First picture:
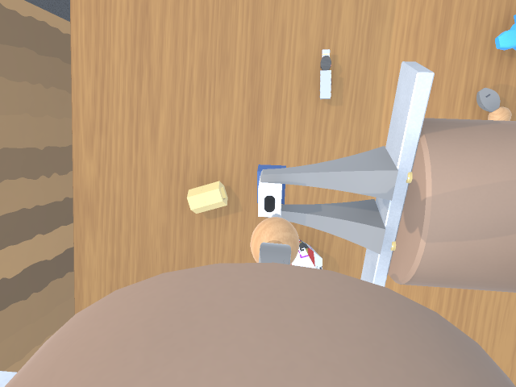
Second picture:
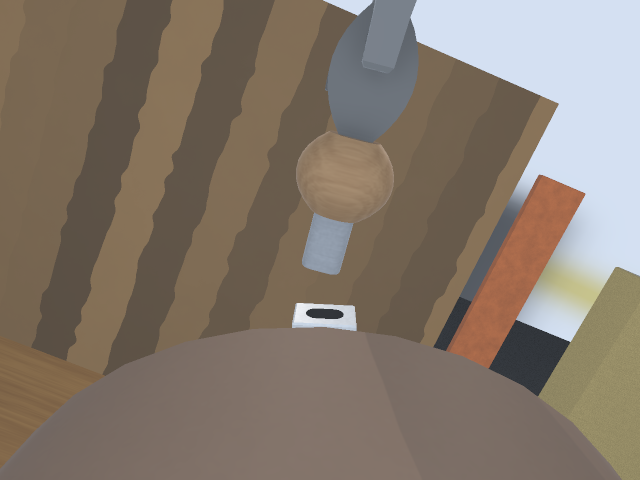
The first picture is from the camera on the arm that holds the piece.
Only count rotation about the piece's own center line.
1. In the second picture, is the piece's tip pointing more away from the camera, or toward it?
away

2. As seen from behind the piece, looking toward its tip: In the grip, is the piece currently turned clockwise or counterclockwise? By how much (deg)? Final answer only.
clockwise, 2°
